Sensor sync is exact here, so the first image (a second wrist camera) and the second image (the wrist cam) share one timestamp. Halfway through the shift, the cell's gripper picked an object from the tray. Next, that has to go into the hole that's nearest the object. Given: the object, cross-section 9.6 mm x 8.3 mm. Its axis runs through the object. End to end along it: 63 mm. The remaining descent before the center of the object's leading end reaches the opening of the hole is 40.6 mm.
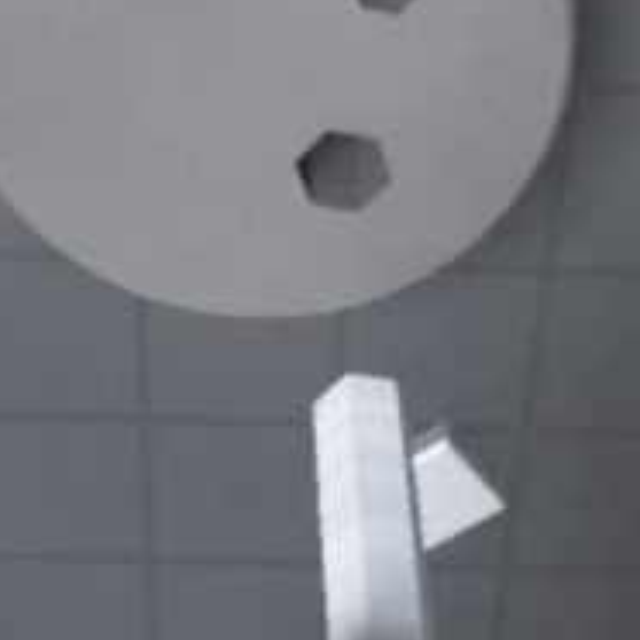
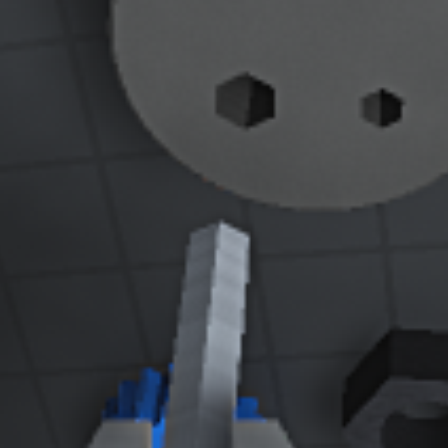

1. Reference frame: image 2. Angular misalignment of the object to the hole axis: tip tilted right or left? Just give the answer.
Left
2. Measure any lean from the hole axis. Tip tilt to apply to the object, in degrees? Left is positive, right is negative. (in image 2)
-2°
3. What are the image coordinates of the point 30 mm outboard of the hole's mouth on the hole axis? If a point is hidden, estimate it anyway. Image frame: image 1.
(347, 338)
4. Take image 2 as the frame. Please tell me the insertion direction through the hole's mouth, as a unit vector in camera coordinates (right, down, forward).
[0.11, -0.70, 0.71]
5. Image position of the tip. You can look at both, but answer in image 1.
(362, 411)
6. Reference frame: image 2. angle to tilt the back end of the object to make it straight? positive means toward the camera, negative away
+2°
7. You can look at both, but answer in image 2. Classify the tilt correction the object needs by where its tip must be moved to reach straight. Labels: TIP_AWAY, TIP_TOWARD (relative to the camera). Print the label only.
TIP_AWAY
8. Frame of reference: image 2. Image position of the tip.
(219, 248)
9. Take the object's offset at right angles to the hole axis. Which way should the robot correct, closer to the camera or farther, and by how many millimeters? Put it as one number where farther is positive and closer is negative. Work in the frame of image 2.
-1.4 mm
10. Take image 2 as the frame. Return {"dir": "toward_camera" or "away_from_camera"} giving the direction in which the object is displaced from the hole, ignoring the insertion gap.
{"dir": "away_from_camera"}
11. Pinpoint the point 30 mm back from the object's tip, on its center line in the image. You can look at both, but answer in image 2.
(204, 389)
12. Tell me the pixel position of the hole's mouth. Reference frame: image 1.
(343, 171)
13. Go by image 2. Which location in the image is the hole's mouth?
(245, 101)
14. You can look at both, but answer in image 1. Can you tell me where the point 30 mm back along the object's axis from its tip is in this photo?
(380, 622)
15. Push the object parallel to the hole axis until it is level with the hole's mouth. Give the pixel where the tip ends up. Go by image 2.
(242, 108)
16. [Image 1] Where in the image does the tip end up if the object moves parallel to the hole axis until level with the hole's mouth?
(354, 177)
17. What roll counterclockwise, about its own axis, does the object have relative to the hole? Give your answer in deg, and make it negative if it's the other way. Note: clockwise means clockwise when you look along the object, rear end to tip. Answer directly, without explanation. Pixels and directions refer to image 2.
-1
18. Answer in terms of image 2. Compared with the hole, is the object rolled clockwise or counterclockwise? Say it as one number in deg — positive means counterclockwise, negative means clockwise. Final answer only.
-1
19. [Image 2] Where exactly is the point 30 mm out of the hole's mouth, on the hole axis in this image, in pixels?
(229, 200)
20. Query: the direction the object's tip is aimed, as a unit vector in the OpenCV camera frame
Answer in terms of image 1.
[-0.06, -0.74, 0.68]
